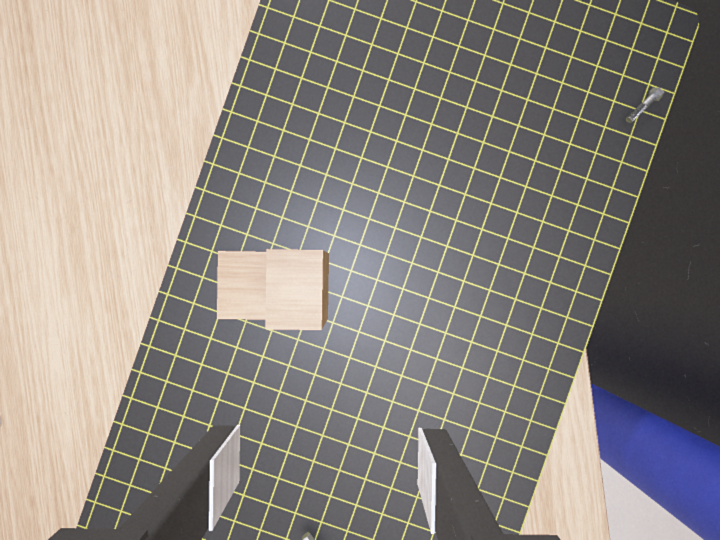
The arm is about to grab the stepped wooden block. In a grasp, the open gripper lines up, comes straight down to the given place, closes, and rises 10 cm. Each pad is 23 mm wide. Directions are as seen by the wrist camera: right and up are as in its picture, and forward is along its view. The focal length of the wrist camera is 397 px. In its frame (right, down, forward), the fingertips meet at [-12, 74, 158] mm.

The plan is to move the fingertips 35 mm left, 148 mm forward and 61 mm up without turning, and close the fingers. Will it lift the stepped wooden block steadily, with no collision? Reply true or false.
true
